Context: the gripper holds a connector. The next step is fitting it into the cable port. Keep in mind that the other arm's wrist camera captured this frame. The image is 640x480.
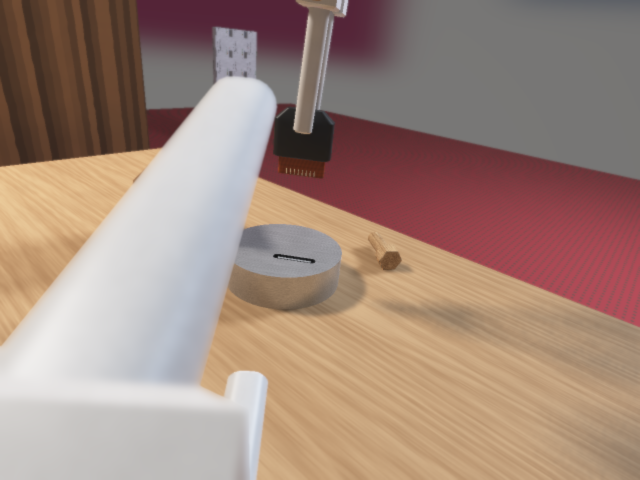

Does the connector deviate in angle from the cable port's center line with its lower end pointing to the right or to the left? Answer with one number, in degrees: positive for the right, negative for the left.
0
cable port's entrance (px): (294, 258)
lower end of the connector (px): (300, 174)
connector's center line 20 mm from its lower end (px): (303, 142)
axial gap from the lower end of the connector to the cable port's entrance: 58.7 mm
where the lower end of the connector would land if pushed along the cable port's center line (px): (294, 258)
